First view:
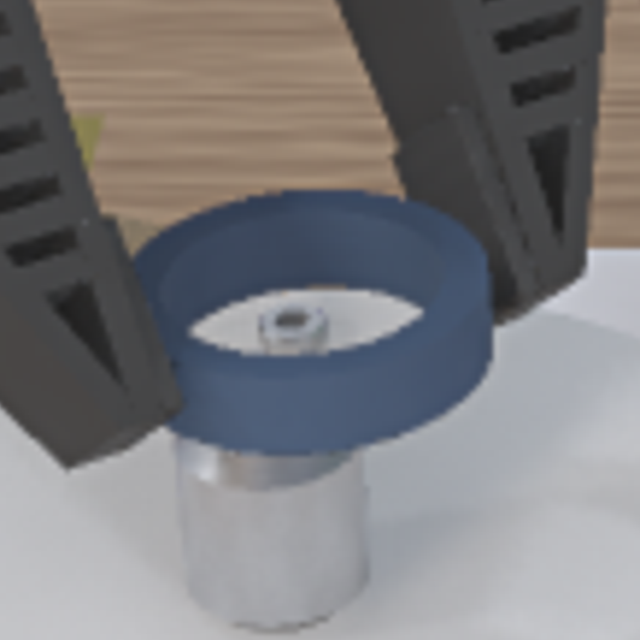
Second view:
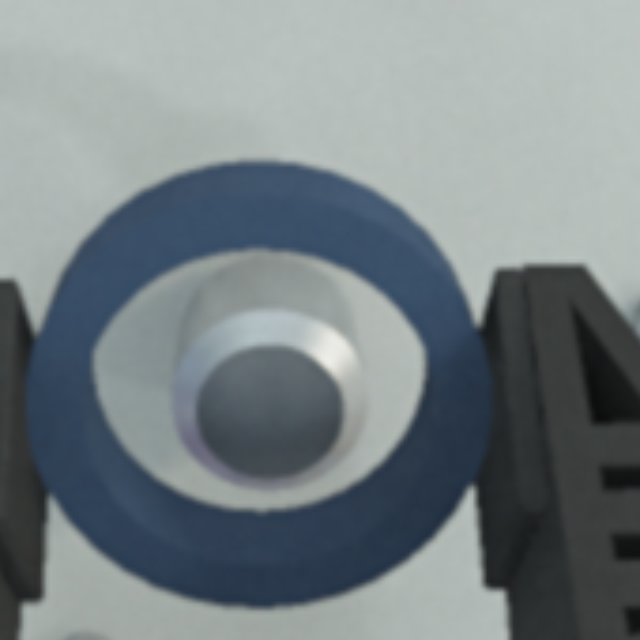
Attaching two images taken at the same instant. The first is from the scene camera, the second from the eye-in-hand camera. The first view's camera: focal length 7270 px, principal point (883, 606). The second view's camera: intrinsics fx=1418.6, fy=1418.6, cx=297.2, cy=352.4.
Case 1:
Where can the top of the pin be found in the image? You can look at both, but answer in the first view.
(265, 416)
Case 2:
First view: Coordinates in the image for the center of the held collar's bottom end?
(309, 359)
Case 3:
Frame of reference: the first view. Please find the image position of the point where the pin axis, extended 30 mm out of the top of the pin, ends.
(241, 103)
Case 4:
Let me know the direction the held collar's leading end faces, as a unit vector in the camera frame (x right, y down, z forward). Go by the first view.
[0.04, 0.84, 0.54]
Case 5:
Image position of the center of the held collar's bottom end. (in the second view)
(259, 367)
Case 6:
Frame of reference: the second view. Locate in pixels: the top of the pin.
(270, 413)
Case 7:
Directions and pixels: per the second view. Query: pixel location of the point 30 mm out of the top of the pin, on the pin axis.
(276, 627)
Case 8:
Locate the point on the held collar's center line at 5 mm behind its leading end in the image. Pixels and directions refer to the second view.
(259, 400)
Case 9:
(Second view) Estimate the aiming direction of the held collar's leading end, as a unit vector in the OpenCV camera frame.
[-0.02, -0.42, 0.91]
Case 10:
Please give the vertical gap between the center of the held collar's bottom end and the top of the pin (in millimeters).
9.8
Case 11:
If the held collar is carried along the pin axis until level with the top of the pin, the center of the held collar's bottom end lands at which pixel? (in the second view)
(259, 317)
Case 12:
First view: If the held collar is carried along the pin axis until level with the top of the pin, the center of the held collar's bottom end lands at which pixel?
(316, 460)
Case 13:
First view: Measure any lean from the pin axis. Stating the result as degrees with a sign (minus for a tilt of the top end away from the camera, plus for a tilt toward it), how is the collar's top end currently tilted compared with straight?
-3°
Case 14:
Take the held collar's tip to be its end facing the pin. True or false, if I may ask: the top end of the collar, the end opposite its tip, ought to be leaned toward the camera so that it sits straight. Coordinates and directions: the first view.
True
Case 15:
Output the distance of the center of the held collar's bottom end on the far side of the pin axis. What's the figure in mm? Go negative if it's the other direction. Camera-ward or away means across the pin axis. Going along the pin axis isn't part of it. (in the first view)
-6.9
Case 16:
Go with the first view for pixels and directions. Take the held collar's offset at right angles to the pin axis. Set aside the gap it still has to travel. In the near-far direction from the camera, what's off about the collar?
It's too near the camera.
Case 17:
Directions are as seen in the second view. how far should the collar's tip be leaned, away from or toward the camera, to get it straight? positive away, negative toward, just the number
+3°
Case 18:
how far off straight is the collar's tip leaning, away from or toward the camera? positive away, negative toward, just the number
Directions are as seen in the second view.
-3°
